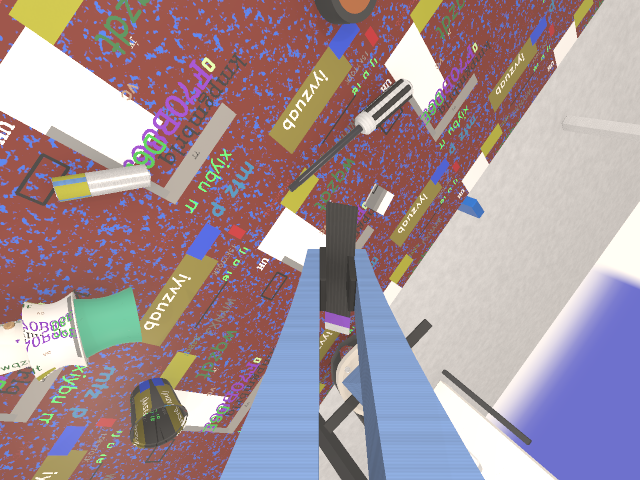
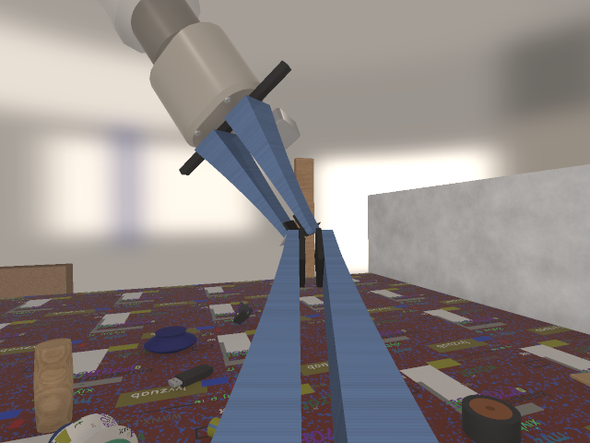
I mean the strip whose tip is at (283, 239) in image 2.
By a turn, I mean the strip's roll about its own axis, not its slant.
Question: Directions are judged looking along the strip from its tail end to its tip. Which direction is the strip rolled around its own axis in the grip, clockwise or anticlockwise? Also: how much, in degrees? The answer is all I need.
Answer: Clockwise, 19.5°
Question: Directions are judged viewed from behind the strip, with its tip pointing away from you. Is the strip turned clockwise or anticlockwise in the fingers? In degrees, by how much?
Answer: Clockwise, 19.5°
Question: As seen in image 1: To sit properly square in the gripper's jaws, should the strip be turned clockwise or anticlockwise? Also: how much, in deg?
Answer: Anticlockwise, 19.5°
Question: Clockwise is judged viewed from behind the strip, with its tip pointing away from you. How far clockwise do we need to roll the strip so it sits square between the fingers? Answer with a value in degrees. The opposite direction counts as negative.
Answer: -19.5
